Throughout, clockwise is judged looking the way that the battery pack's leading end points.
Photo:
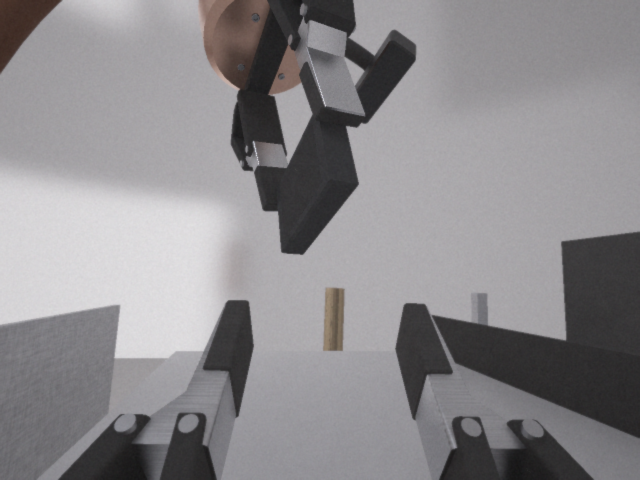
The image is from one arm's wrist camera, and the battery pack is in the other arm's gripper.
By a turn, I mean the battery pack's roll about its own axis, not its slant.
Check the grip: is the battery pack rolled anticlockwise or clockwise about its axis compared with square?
clockwise
